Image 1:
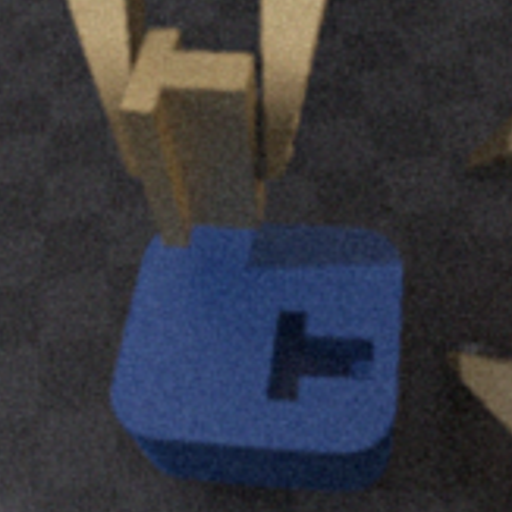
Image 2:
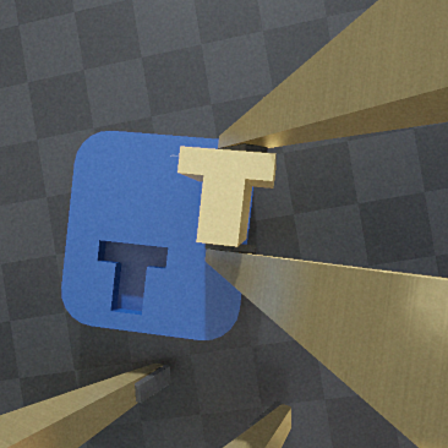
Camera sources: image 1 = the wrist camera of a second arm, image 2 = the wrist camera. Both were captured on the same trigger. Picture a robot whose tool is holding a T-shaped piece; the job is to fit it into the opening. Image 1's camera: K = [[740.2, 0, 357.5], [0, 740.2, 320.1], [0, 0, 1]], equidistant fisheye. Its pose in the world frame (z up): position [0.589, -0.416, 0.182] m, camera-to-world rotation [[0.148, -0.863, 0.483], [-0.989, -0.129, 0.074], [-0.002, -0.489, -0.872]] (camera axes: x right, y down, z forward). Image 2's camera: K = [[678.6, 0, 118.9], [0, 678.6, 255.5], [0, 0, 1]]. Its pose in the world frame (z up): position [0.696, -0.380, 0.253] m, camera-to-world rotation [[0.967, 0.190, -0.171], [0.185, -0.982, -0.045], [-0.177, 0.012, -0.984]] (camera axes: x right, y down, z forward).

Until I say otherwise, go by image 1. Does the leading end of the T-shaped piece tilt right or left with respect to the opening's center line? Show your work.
Leading end at (216, 210)
30 mm back along its center line: (201, 128)
If it were straight, that would be at (195, 123)
The difference has a component of 5.4 px right
At about 4.77 px/mm, that's 5.4 / 4.77 = 1.1 mm
Its rear end leans asin(1.1 / 30) = 2° that way, so its leading end points left
=> Left
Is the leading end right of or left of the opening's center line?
Left
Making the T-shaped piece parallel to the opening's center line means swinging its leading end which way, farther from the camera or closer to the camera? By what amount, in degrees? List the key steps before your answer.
If it were straight, the T-shaped piece would be seen about 39° from end-on
It's seen about 36° from end-on
Its rear end leans 39 - 36 = 3° closer to the camera, so its leading end points farther from the camera
=> Closer, 3°
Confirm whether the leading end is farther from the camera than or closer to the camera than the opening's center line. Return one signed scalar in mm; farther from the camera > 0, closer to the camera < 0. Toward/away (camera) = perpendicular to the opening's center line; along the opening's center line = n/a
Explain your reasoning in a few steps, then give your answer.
Leading end at (216, 210), opening at (322, 356)
Gap along the axis ≈ 11.9 mm
Pushed straight in, it lands at (224, 238)
Its miss has a component of 134.9 px farther from the camera
Scale that way ≈ 3.53 px/mm
Offset = 134.9 / 3.53 = 38.2 mm
=> 38.2
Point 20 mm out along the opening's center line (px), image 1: (318, 312)
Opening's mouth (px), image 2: (129, 278)
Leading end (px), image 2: (234, 201)
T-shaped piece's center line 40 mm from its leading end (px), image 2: (224, 198)
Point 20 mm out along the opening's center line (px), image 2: (119, 281)
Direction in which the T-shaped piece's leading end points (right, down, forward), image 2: [0.23, -0.06, 0.97]
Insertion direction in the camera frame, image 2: [0.18, -0.01, 0.98]
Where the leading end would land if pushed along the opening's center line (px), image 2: (234, 203)
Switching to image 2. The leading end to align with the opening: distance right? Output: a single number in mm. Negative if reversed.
-34.3
